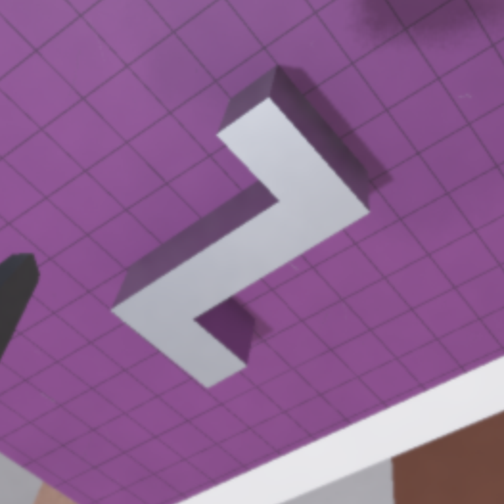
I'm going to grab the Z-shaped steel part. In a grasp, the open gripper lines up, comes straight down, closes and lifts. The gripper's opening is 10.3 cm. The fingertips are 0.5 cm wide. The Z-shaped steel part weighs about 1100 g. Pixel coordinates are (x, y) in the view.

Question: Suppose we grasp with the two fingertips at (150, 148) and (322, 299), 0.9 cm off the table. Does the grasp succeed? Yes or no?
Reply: Yes
